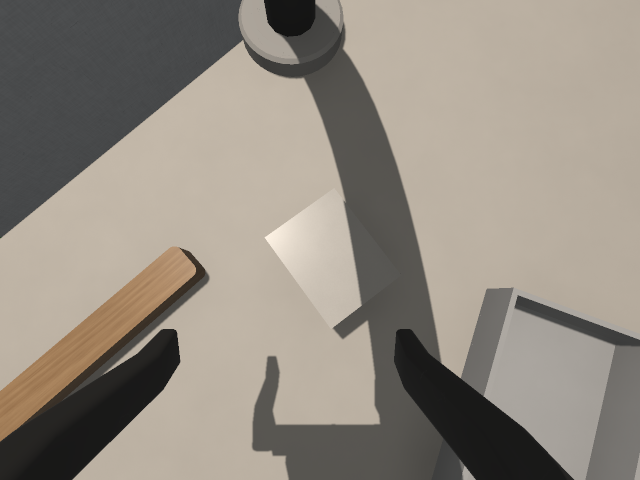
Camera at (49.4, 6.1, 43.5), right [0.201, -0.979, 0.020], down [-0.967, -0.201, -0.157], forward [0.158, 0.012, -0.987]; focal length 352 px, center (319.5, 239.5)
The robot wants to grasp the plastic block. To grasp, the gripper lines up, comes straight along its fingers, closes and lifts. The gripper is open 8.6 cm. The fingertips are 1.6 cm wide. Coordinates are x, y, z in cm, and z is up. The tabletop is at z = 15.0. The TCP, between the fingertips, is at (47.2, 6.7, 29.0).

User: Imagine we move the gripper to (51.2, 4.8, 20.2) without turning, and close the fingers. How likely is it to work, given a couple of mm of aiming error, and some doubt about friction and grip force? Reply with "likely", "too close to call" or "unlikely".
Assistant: likely

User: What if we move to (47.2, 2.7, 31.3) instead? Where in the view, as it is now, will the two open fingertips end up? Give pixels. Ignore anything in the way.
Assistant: (271, 382) and (528, 381)

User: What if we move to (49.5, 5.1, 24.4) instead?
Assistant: (252, 298) and (412, 298)

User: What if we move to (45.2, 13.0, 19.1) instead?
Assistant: (134, 337) and (264, 337)

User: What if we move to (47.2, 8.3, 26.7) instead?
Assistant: (162, 332) and (349, 332)

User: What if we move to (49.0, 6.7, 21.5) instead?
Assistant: (232, 300) and (371, 300)

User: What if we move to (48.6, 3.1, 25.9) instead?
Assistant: (282, 324) and (457, 324)

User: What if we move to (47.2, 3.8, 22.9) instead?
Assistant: (269, 342) and (421, 342)

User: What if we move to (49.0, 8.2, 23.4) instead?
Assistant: (199, 294) and (352, 295)
